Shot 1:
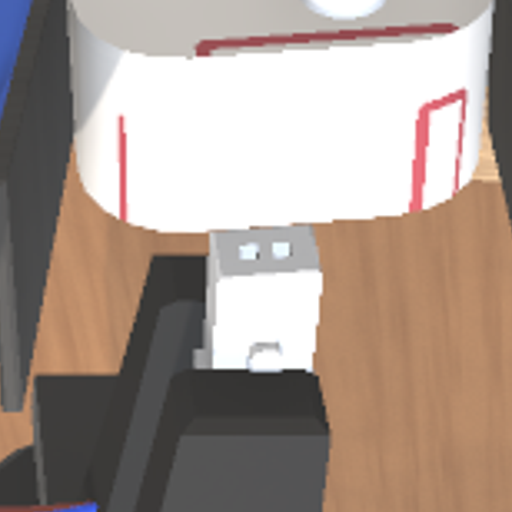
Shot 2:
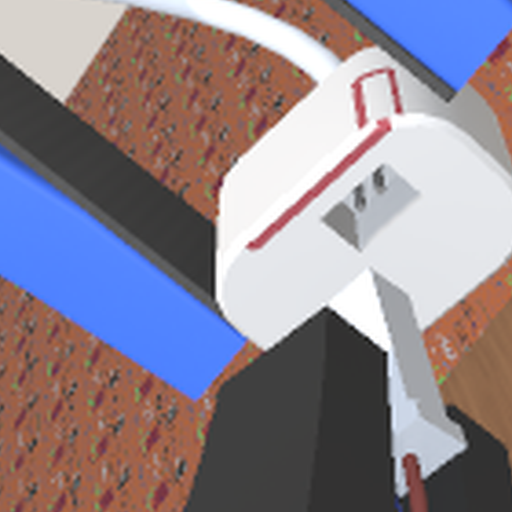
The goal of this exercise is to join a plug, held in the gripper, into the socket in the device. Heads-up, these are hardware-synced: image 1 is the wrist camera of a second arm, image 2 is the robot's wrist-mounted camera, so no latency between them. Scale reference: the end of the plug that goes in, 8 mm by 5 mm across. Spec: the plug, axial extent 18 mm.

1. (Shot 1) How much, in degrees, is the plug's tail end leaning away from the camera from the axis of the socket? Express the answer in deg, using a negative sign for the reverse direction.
+9
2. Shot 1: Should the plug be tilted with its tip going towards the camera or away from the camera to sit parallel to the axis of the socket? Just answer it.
Away
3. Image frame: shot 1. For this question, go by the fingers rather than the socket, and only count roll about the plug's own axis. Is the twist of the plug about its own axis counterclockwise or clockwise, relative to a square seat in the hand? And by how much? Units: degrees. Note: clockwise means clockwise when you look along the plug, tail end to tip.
0°
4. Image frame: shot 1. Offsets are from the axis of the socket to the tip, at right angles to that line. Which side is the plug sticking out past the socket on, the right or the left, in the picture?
left
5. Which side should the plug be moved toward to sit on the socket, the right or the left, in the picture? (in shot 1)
right
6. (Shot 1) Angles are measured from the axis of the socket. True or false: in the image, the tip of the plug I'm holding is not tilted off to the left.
True
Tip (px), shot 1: (265, 250)
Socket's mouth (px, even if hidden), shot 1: (333, 168)
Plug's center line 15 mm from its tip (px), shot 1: (256, 363)
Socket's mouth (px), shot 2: (371, 207)
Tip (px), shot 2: (355, 307)
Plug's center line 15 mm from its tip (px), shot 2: (389, 435)
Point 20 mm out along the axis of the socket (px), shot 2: (391, 338)
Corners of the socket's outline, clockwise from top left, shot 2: (319, 219), (384, 161), (424, 196), (359, 252)
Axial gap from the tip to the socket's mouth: 9.4 mm
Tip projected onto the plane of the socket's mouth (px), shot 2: (348, 249)
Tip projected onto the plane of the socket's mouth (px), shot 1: (268, 158)
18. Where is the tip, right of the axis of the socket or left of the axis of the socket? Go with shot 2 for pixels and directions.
Left
